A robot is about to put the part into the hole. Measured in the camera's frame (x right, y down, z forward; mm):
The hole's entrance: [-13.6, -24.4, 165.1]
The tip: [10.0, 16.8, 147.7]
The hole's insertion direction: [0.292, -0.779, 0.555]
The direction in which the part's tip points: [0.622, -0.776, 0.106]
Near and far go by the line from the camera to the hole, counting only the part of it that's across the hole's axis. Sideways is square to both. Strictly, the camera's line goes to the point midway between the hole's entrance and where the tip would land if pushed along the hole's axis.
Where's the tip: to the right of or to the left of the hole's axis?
Right
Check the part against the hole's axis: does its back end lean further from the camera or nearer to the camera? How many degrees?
Further, 27.7°
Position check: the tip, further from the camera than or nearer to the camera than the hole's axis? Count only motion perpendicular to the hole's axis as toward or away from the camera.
Further
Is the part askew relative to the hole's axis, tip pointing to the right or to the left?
Right
